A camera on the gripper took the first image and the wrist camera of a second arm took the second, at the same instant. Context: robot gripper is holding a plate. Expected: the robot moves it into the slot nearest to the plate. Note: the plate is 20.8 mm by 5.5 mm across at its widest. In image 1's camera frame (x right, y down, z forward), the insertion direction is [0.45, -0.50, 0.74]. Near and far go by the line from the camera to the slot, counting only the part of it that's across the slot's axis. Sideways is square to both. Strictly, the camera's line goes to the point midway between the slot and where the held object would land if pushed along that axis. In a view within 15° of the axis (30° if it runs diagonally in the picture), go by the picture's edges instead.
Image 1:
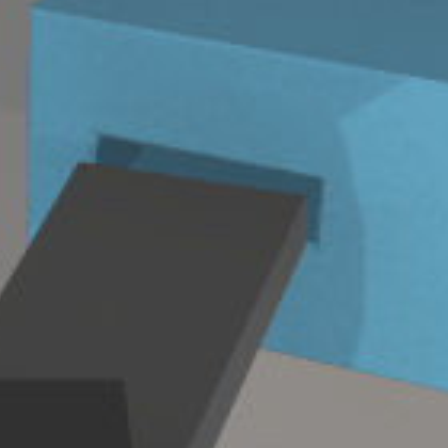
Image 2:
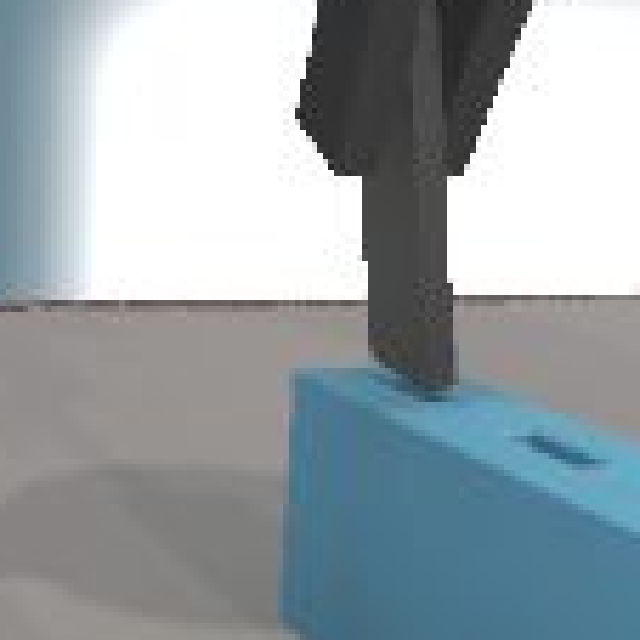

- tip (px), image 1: (191, 202)
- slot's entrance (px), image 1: (202, 191)
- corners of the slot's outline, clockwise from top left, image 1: (94, 137), (317, 182), (312, 246), (92, 199)
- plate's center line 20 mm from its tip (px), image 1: (120, 340)
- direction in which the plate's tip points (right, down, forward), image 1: [0.35, -0.67, 0.65]
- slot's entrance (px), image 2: (410, 386)
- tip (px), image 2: (412, 372)
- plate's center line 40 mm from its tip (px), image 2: (399, 152)
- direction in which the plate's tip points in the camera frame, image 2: [0.08, 0.97, 0.22]
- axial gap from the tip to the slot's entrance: 0.26 cm
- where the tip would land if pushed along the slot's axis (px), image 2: (411, 386)
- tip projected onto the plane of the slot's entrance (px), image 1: (203, 191)

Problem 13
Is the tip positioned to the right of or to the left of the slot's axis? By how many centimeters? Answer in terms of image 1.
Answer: right, 0.01 cm

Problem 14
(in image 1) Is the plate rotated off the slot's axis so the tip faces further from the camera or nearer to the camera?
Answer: nearer

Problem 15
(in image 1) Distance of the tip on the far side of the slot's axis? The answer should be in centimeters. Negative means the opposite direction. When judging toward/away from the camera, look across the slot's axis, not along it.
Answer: -0.01

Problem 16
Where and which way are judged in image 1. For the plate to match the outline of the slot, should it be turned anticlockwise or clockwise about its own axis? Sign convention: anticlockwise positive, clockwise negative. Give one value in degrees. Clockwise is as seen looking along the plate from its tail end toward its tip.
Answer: 0

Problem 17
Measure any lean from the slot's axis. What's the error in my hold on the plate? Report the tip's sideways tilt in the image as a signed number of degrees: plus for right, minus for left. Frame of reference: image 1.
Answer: -11°

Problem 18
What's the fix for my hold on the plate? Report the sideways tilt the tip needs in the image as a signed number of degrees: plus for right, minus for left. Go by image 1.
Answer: 11°

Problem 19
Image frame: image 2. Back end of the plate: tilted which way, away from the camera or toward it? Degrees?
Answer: Toward the camera, 10°
